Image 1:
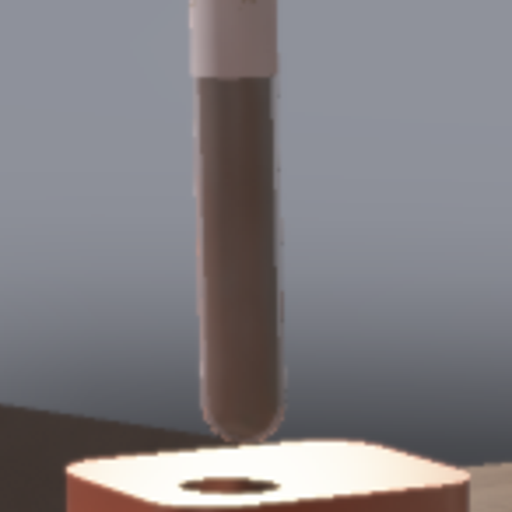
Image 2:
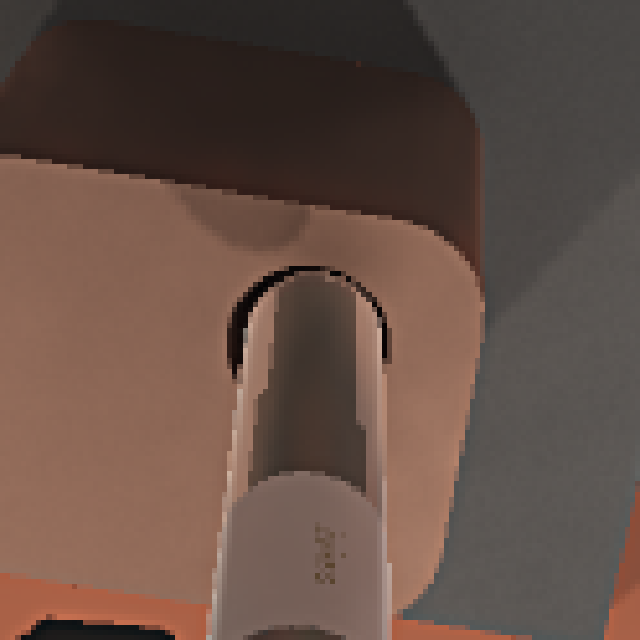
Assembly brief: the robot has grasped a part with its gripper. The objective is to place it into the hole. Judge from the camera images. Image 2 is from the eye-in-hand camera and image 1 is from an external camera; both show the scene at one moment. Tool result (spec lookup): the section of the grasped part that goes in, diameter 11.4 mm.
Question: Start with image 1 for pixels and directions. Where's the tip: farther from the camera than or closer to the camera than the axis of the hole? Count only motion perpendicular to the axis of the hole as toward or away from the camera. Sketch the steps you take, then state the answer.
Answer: Image 1: tip at [244, 443], hole at [229, 486]
Image 2: tip at [314, 320], hole at [308, 345]
Let g be the gap along the axis, d the offset away from image 1's camera, and s the offset to the right in image 1
s ≈ 2.0 mm
In image 1 it looks 5.9 mm out along the axis: 0.98 g + 0.18 d = 5.9
In image 2 it looks -2.1 mm out along the axis: 0.32 g + 0.83 d - 0.45 s = -2.1
Solving: g = 6.8 mm, d = -4.1 mm
Final answer: closer

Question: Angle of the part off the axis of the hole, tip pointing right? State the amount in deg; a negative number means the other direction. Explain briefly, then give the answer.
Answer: Tip at [244, 443]
50 mm back along its center line: [235, 75]
If it were straight, that would be at [247, 74]
The difference has a component of 12.1 px left
At about 7.52 px/mm, that's 12.1 / 7.52 = 1.6 mm
Its rear end leans asin(1.6 / 50) = 2° that way, so its tip points right
Final answer: 2

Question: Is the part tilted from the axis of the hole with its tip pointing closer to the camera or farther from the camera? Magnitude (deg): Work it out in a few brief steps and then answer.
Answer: If it were straight, the part would be seen about 80° from end-on
It's seen about 79° from end-on
Its rear end leans 80 - 79 = 1° closer to the camera, so its tip points farther from the camera
Final answer: 1 degree farther
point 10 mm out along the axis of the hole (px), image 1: [230, 414]
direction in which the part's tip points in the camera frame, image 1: [0.00, 0.97, 0.23]
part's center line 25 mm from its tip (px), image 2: [309, 422]
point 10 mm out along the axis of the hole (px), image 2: [301, 382]
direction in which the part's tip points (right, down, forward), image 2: [-0.01, -0.44, 0.90]
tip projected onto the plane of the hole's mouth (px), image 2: [319, 297]
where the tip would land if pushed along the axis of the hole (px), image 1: [244, 491]
